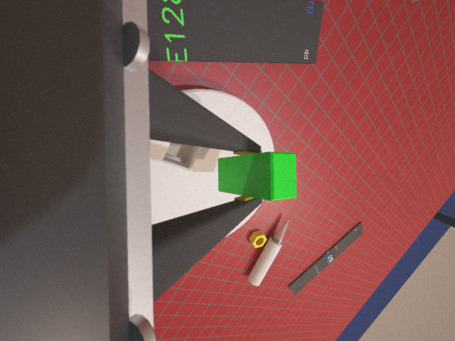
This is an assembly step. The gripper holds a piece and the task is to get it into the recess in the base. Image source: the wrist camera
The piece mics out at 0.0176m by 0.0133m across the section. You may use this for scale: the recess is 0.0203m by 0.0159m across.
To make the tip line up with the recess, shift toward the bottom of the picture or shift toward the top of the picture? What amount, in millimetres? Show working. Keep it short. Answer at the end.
Tip at (228, 174), recess at (184, 148)
Gap along the axis ≈ 16.9 mm
Pushed straight in, it lands at (216, 164)
Its miss has a component of 19.7 px toward the bottom of the picture
Scale that way ≈ 1.59 px/mm
Offset = 19.7 / 1.59 = 12.4 mm
Answer: up, 12.4 mm
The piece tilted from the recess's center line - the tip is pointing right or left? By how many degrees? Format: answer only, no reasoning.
left, 8°
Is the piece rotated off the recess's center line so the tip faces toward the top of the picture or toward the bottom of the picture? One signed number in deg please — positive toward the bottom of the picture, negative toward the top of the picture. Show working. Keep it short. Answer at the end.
Tip at (228, 174)
30 mm back along its center line: (264, 175)
If it were straight, that would be at (257, 201)
The difference has a component of 21.9 px toward the top of the picture
At about 2.09 px/mm, that's 21.9 / 2.09 = 10.5 mm
Its tail end leans asin(10.5 / 30) = 20° that way, so its tip points toward the bottom of the picture
Answer: 20
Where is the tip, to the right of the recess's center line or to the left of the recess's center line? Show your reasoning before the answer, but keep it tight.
Tip at (228, 174), recess at (184, 148)
Gap along the axis ≈ 16.9 mm
Pushed straight in, it lands at (216, 164)
Its miss has a component of 32.0 px right
Scale that way ≈ 1.64 px/mm
Offset = 32.0 / 1.64 = 19.5 mm
Answer: right
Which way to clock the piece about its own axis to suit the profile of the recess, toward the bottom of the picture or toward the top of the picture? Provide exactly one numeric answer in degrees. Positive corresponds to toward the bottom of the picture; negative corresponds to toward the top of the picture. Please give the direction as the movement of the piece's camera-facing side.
-20
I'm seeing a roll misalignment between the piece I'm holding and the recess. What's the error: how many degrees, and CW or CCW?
20° CCW
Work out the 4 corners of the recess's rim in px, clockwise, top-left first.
(178, 126), (203, 138), (189, 169), (163, 160)
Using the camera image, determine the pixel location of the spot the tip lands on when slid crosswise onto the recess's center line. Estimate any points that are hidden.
(191, 158)
